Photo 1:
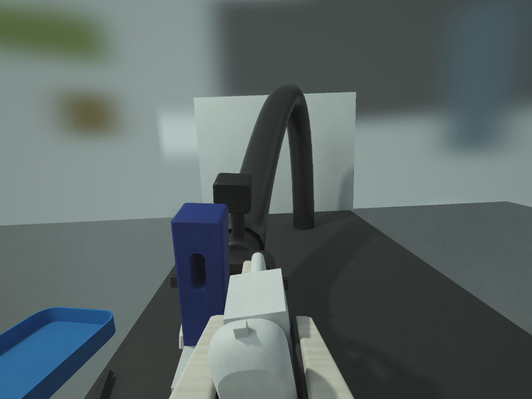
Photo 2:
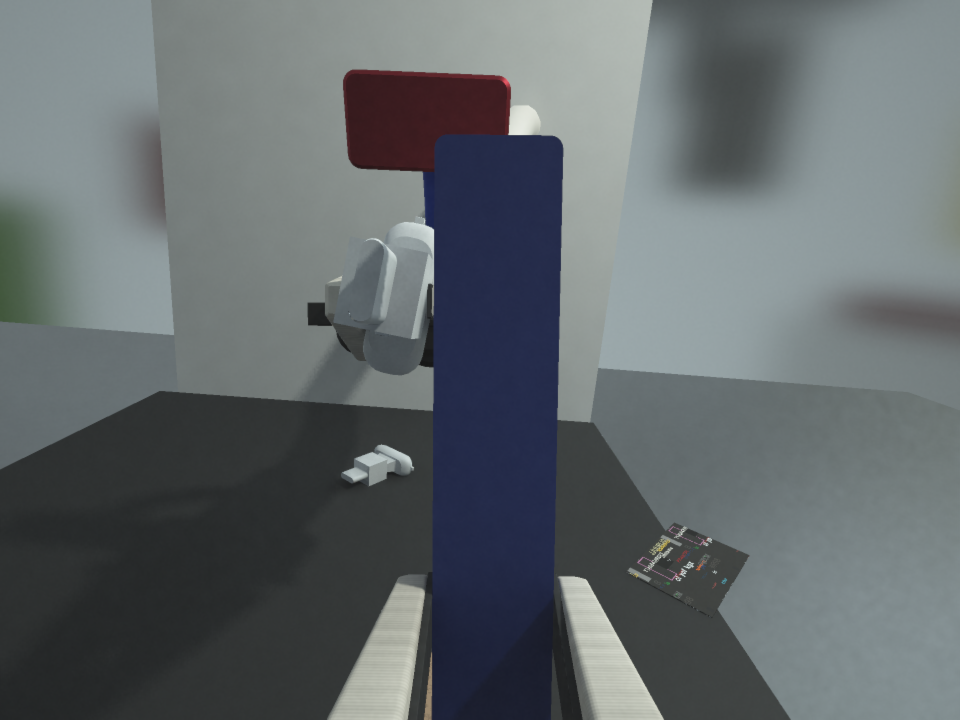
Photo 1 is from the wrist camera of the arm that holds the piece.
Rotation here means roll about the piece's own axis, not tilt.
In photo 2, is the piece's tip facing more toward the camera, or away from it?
toward

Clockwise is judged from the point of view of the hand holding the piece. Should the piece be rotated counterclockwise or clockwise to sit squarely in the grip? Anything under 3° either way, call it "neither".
clockwise
